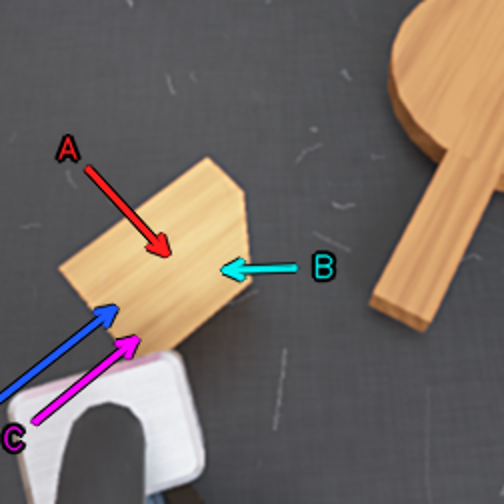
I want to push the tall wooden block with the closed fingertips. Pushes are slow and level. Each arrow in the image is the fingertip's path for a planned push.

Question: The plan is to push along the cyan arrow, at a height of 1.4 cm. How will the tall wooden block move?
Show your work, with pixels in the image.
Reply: The push goes from (294, 268) to (225, 270).
In the image, it goes mostly left.
The center of mass is at (171, 275). Projected to the push's height, it's at (181, 299).
The push's line passes above the center of mass.
Pushing left, above the center of mass, turns it counterclockwise.
Answer: It slides, and turns counterclockwise by about 15° (seen from above).
